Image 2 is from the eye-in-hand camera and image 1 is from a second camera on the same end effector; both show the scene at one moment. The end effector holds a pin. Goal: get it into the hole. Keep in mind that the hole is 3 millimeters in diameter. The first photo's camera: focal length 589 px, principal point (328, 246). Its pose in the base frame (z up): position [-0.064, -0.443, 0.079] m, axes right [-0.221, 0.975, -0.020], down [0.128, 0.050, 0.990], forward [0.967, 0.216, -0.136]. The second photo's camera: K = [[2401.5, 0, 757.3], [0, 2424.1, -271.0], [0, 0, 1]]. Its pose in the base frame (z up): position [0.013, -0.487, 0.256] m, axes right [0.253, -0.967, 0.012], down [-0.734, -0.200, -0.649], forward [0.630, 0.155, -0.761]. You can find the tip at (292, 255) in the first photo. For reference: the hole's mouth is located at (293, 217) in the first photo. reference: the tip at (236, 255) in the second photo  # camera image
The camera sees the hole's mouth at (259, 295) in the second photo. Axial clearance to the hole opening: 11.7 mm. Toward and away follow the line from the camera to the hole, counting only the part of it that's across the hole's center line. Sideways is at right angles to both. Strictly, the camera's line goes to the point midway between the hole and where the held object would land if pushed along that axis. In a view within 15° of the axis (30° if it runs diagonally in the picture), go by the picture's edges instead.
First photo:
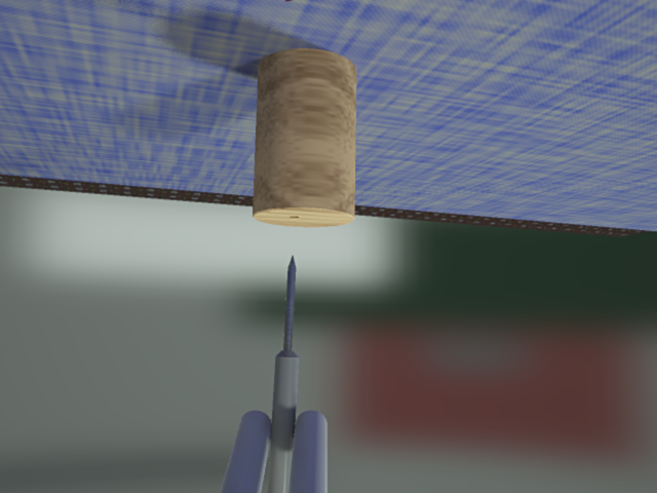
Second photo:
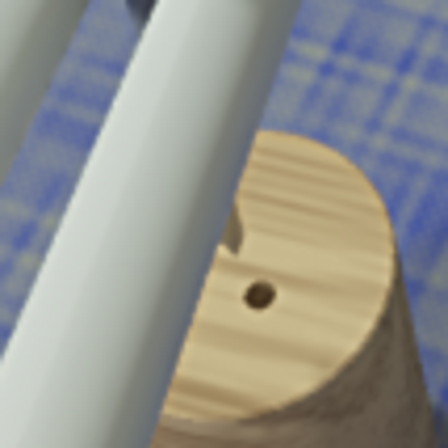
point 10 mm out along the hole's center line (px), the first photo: (292, 250)
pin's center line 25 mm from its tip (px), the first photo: (287, 342)
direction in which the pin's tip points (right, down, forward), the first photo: [0.05, -0.99, 0.13]
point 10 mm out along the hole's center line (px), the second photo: (243, 243)
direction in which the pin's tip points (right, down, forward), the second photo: [-0.04, 0.65, 0.76]
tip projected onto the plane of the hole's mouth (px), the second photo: (255, 315)
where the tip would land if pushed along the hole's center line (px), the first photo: (293, 215)
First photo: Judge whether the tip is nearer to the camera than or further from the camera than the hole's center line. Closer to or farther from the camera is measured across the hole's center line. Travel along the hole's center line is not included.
nearer
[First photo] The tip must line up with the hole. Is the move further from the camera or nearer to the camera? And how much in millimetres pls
further, 2.1 mm
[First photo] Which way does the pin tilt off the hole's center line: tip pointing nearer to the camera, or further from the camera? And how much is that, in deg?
nearer, 0.2°
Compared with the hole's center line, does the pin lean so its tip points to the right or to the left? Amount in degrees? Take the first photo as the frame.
right, 1.5°
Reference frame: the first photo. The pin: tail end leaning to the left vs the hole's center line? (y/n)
yes
